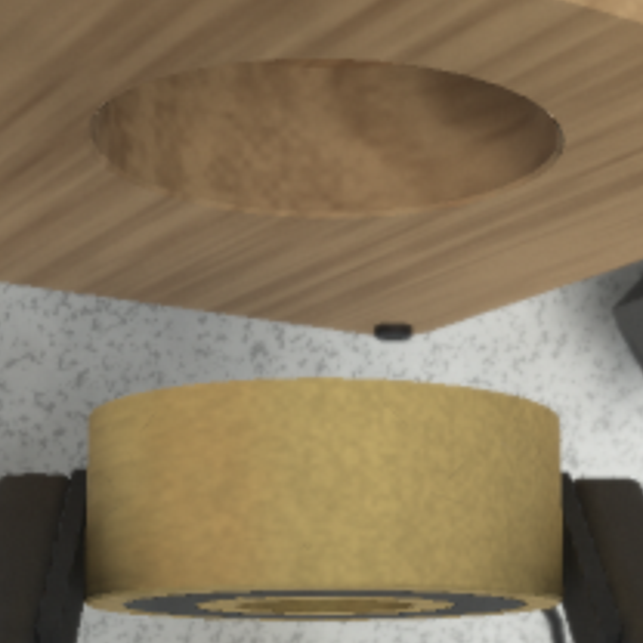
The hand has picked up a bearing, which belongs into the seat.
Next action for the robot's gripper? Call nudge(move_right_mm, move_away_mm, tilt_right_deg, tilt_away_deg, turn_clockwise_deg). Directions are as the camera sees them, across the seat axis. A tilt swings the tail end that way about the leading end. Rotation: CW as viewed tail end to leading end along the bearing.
nudge(0.0, 0.0, 0, 0, 0)
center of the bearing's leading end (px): [326, 424]
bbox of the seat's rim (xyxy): [90, 61, 558, 216]
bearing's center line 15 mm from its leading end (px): [325, 599]
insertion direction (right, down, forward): [-0.01, -0.99, 0.16]
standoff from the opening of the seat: 24.7 mm
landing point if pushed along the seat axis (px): [326, 149]
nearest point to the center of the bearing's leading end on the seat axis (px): [326, 424]
